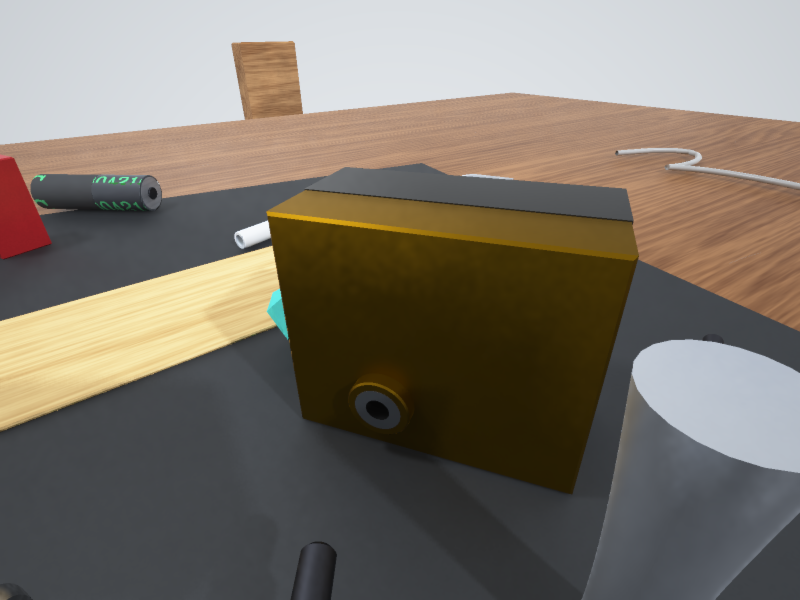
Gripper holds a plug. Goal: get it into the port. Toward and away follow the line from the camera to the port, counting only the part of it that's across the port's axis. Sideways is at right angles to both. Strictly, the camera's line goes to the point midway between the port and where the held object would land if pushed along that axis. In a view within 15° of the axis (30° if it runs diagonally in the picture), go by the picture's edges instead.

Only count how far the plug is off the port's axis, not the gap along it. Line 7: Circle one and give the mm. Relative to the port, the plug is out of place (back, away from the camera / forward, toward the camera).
Forward, toward the camera, 7.4 mm

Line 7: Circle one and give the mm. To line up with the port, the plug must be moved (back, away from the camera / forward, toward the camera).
Back, away from the camera, 7.4 mm

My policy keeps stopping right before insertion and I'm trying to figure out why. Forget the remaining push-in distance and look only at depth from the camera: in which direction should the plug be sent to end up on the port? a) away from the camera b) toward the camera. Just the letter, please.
a

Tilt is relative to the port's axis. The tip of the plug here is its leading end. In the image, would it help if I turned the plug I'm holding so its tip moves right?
Yes

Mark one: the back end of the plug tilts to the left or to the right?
right

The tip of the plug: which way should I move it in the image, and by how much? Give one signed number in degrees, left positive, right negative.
-18°

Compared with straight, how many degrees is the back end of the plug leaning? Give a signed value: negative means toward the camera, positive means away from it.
-9°

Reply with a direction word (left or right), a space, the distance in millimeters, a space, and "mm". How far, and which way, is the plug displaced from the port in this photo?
right 2.9 mm

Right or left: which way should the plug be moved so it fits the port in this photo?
left

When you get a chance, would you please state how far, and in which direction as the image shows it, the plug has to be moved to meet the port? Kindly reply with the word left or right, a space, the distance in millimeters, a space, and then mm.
left 2.9 mm
